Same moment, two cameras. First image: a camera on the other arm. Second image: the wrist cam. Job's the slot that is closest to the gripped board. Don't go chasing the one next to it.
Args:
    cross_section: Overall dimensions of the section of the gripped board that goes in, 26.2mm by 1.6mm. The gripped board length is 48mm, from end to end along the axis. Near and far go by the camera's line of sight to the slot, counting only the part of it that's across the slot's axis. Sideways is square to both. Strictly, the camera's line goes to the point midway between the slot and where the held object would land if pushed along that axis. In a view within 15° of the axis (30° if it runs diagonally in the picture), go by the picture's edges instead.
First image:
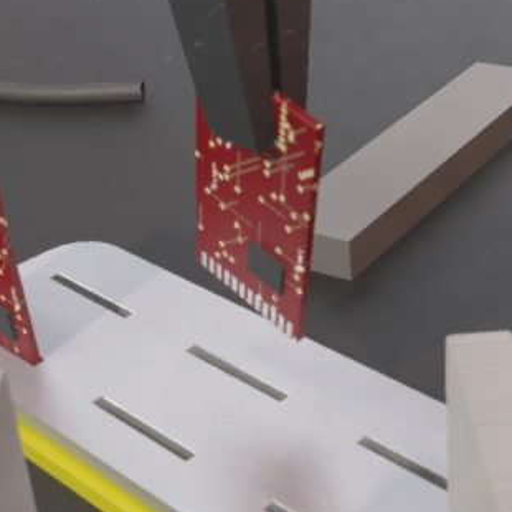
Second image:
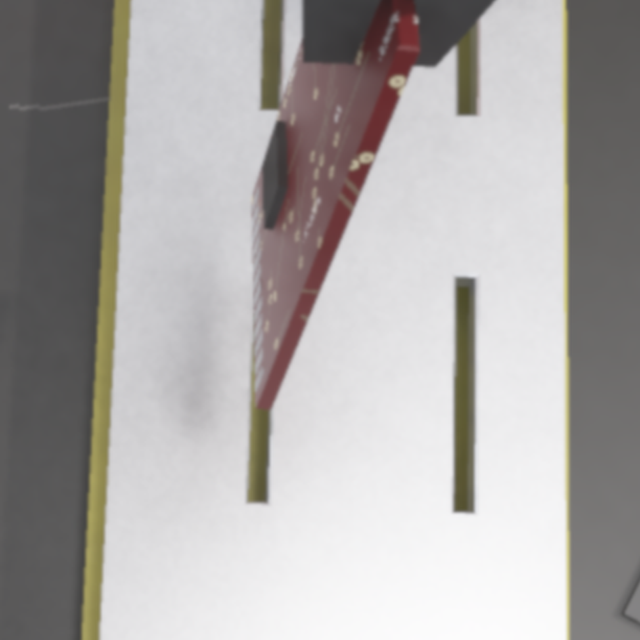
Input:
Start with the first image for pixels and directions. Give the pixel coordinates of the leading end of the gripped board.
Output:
[248, 299]
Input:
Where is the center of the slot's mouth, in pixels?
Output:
[235, 371]
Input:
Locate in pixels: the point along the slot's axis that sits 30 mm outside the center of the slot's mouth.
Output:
[215, 229]
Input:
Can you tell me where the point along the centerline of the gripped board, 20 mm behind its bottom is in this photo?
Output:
[252, 219]
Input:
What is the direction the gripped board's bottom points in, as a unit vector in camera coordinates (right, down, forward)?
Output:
[-0.07, 0.60, 0.80]
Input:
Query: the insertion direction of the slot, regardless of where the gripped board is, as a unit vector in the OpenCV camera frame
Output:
[0.08, 0.81, 0.58]
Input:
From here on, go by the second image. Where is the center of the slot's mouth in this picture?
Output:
[261, 383]
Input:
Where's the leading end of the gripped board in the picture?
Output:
[260, 300]
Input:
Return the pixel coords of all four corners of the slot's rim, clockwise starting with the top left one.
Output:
[255, 268], [275, 268], [268, 502], [247, 501]
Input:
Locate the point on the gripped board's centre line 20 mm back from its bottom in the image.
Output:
[306, 171]
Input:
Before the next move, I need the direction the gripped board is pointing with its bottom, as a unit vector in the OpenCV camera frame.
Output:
[-0.07, 0.48, 0.88]
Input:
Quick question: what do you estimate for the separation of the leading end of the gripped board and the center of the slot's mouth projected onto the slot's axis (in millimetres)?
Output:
16.6
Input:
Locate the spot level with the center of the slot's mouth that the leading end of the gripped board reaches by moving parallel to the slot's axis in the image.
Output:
[246, 345]
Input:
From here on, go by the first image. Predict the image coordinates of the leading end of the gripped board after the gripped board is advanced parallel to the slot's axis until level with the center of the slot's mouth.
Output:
[258, 375]
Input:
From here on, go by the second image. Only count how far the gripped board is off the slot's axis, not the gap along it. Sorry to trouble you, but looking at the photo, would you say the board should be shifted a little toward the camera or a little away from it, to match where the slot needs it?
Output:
toward
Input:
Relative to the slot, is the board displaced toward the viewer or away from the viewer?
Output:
Away from the viewer
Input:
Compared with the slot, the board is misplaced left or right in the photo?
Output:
Left
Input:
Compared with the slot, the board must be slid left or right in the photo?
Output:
Right
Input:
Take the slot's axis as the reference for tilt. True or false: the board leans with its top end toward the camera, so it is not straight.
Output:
False
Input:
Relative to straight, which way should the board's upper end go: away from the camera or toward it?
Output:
Its upper end should go toward the camera.
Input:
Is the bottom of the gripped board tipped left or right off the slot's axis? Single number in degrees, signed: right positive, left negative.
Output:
-0.7
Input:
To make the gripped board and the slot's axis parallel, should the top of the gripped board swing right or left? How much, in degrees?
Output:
0.7° left
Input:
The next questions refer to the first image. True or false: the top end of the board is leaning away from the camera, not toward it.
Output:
False
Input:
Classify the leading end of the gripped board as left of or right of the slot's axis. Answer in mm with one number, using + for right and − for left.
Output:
4.2
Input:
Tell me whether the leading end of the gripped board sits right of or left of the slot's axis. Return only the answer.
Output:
Right
